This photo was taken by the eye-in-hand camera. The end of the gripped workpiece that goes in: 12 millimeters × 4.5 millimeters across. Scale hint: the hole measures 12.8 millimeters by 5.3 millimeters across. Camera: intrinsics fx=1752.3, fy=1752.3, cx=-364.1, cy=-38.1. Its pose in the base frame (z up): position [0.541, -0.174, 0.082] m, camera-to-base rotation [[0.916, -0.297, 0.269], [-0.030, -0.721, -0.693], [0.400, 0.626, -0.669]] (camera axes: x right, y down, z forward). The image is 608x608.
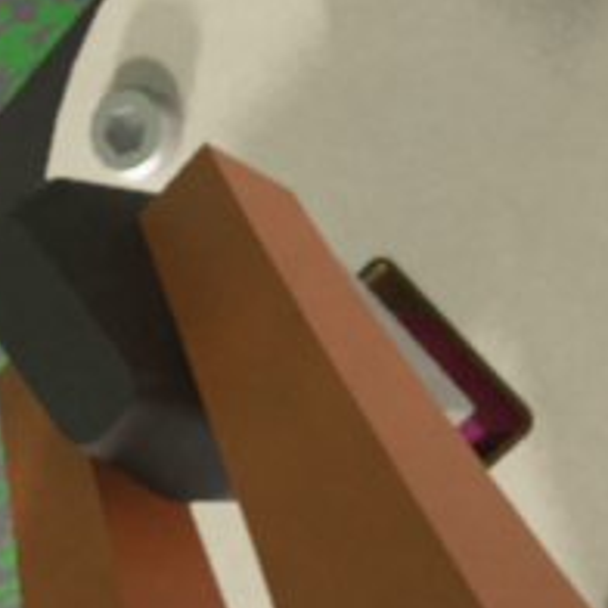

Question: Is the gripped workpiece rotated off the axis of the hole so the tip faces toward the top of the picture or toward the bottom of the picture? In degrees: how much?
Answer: 0 degrees
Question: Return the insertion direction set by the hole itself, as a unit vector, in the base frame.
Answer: [0.81, -0.59, 0.00]
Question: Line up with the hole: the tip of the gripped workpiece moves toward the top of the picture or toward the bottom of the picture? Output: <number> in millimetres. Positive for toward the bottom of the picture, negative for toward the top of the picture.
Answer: 0.6
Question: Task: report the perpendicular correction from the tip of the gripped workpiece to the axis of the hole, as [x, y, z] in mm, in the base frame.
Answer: [-0.5, -0.7, -0.1]
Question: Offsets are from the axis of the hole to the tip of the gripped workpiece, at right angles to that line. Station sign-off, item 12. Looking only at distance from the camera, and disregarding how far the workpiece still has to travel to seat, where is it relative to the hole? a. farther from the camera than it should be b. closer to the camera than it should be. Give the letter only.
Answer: b
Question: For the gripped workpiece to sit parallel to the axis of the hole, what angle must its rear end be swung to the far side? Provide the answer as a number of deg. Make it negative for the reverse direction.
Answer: 0
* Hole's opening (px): [423, 366]
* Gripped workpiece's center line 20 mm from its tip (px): [188, 337]
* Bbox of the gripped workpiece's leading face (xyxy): [288, 252, 478, 459]
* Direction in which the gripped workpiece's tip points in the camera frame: [0.76, 0.18, 0.62]
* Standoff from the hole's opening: 7.0 mm
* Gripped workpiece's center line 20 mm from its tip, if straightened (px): [189, 337]
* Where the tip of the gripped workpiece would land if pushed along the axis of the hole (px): [434, 357]
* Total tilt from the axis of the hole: 0 degrees
